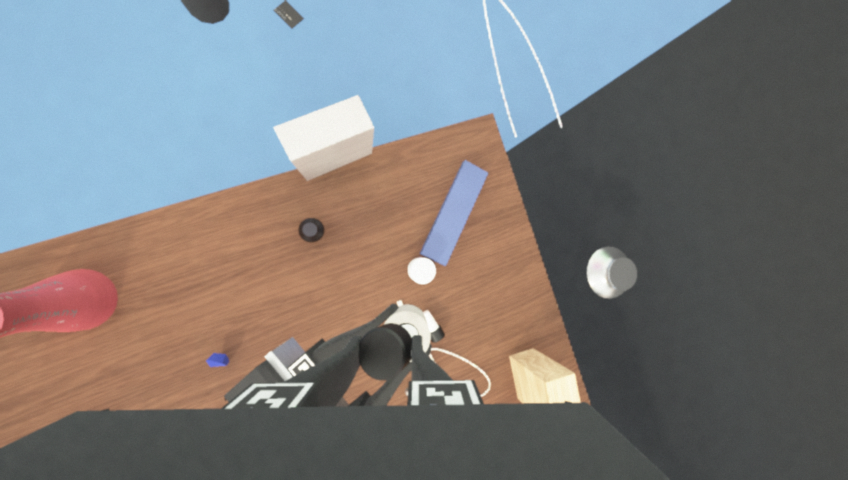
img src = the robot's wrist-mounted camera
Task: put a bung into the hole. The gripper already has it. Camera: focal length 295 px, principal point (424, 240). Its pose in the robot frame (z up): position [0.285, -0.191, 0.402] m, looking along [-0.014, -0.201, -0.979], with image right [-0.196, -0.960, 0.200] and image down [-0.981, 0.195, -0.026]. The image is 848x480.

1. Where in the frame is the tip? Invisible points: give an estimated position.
(407, 335)
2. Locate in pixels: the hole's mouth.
(405, 336)
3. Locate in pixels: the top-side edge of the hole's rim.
(405, 322)
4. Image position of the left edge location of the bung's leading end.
(397, 335)
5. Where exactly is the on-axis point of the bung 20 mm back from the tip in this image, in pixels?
(396, 343)
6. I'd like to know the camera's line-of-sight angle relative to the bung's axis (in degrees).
19
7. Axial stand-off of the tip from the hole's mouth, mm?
Can't tell exactly from nearly end-on: probably 1 to 20 mm. A side view would settle it.
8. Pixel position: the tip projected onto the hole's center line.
(405, 339)
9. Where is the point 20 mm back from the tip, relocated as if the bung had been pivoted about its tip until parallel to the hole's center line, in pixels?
(406, 344)
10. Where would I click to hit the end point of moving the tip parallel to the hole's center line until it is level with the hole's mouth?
(407, 333)
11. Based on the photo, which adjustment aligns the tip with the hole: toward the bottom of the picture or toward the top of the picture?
down
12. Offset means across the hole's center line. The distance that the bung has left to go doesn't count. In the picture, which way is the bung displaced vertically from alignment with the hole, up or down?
Up
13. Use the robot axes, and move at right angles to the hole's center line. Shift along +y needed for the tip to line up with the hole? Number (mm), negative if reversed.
2
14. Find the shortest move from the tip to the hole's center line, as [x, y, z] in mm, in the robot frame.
[-1.7, 1.7, 0.0]
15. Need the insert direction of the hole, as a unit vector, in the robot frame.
[-0.13, -0.14, -0.98]
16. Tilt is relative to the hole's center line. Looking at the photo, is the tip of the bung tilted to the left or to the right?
To the right.
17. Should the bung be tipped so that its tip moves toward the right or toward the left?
Its tip should move toward the left.
